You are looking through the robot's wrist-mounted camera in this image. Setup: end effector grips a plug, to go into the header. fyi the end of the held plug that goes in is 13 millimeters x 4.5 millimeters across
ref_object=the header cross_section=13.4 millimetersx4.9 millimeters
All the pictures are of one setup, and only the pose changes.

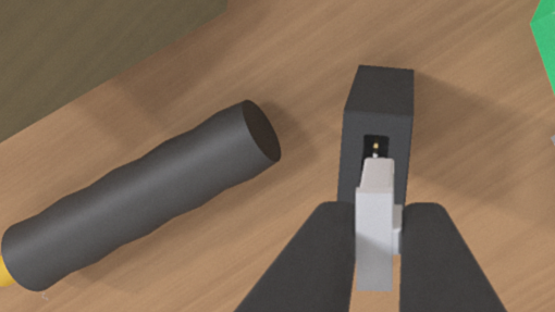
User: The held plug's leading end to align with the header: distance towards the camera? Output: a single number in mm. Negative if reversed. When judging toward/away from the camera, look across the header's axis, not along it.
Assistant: -4

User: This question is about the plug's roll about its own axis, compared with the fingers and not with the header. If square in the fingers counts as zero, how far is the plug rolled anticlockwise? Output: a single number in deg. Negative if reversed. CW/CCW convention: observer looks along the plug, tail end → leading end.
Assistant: 0

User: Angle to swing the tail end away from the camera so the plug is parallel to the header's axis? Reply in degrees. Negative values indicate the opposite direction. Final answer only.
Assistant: 0
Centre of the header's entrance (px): (373, 168)
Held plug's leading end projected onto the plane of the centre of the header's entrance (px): (384, 150)
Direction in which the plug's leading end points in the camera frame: [0.01, -0.19, 0.98]
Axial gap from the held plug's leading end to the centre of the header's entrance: 22 mm

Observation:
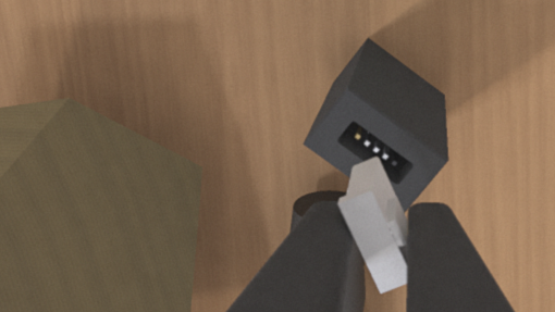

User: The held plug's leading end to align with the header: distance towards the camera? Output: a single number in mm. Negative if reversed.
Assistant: 3

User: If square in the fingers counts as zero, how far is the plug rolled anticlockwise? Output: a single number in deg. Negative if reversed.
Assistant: 24

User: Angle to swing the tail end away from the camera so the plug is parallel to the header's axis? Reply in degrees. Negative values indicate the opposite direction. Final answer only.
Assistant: 2
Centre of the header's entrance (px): (375, 153)
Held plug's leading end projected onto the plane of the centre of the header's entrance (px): (385, 170)
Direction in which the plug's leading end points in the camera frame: [0.01, -0.19, 0.98]
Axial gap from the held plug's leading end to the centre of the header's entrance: 11 mm

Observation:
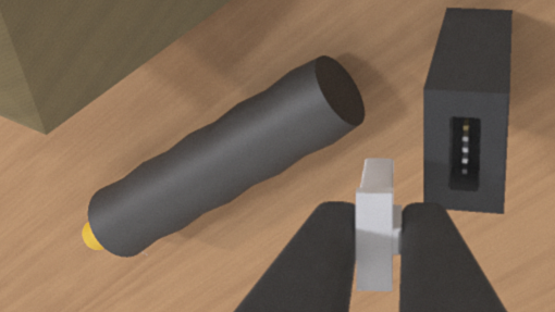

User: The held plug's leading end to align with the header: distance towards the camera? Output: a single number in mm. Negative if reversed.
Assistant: 9

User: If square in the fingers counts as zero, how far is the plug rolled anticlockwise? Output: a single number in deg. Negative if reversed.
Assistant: 0

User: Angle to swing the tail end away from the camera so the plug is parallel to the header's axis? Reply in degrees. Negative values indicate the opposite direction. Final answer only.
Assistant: 12
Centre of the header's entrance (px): (464, 154)
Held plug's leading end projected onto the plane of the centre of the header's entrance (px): (383, 184)
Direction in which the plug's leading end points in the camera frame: [0.01, -0.19, 0.98]
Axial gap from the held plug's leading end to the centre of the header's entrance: 4 mm

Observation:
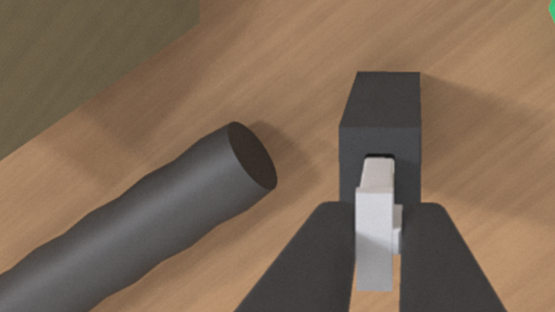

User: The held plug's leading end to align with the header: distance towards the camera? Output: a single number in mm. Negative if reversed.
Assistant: 0

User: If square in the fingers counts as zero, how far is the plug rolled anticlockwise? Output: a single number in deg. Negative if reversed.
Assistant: 0

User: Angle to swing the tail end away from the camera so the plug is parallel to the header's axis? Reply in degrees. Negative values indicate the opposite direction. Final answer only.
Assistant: 0
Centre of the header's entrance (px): (379, 192)
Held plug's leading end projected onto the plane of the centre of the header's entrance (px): (379, 192)
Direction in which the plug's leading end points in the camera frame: [0.01, -0.19, 0.98]
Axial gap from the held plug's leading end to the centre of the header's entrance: 1 mm

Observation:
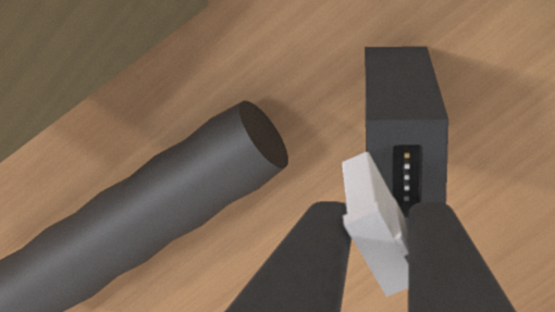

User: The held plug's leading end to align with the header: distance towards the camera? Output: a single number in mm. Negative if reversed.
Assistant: -2

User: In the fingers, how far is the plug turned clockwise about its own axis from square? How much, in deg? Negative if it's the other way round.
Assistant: -23

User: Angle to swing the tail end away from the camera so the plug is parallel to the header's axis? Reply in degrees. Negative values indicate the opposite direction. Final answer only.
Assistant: -8
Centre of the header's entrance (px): (407, 181)
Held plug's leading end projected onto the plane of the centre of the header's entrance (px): (370, 173)
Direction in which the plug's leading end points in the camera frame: [-0.14, -0.41, 0.90]
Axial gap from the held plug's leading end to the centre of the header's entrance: 4 mm

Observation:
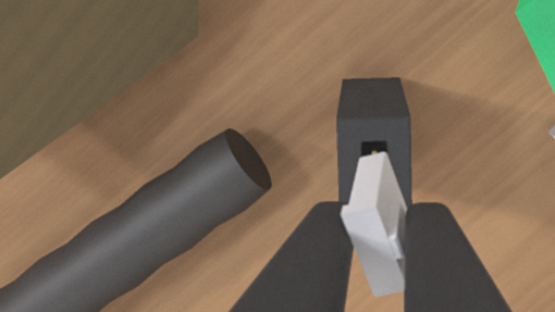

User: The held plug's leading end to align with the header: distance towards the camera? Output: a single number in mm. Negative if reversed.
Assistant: -3

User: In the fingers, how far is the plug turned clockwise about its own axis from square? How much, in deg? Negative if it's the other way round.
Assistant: -18

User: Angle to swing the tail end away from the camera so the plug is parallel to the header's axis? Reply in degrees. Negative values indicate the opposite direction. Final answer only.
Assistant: -14
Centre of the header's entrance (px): (374, 177)
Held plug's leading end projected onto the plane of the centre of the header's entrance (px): (382, 160)
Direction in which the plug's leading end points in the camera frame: [0.06, -0.38, 0.92]
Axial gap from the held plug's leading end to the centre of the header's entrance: 15 mm

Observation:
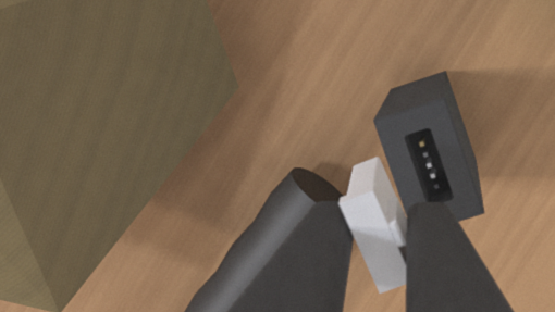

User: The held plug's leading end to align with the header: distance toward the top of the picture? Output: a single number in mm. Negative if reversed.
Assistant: 2

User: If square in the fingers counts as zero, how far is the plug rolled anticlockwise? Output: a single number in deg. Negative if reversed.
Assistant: 22

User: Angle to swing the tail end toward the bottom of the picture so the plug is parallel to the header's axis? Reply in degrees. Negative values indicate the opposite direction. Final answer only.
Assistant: -6
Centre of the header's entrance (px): (429, 167)
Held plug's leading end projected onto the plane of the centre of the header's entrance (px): (387, 177)
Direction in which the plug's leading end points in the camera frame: [0.01, -0.19, 0.98]

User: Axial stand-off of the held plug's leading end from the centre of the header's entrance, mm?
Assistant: Hard to tell when looking along the axis: probably 4 to 18 mm. A side view would settle it.

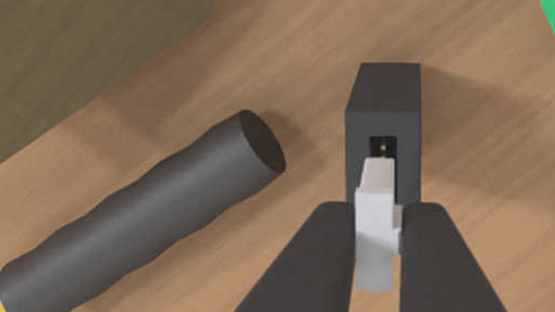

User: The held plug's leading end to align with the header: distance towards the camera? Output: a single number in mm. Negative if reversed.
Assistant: 0

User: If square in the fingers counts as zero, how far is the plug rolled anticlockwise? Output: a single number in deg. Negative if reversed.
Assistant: 0

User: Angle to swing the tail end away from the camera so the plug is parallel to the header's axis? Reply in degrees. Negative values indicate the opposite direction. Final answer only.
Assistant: 0
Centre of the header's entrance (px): (383, 172)
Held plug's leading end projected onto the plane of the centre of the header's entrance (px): (382, 171)
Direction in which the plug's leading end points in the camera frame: [0.01, -0.19, 0.98]
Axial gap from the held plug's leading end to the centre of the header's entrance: 11 mm
